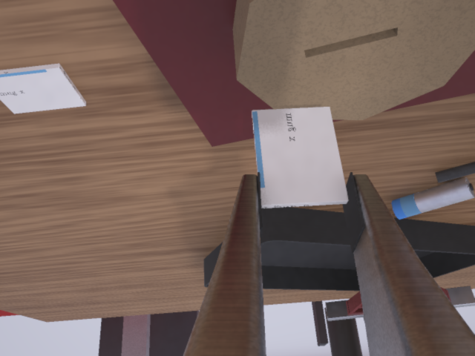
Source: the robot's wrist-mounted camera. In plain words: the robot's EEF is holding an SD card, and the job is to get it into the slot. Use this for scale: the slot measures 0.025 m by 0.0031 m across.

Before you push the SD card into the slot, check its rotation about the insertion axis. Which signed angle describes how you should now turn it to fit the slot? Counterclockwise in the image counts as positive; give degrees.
+16°
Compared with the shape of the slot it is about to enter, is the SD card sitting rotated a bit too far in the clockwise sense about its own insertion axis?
Yes
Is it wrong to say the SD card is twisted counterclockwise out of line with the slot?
Yes
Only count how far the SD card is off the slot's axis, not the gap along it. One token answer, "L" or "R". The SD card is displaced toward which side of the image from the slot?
L
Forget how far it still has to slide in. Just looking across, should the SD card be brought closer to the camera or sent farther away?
closer
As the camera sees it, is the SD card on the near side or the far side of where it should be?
the far side
